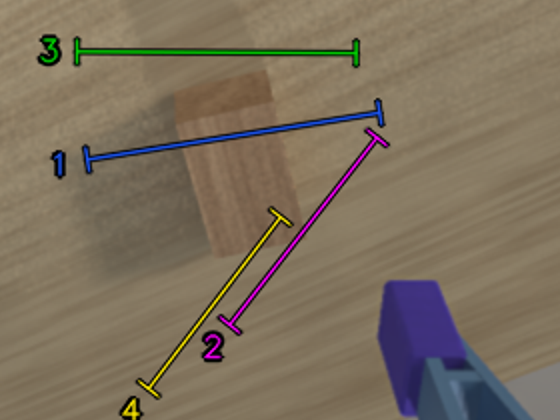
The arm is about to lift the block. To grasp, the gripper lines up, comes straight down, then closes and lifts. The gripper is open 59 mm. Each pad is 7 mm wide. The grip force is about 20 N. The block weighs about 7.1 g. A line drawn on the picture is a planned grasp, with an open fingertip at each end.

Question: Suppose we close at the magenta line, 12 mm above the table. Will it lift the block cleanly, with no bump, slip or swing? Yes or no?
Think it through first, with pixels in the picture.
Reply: Open fingertips: (229, 324) and (377, 137)
Way in: clear.
The fingers overlap it by 3 mm from their tips.
They only catch its edge, so the first finger pushes it aside.
Answer: No
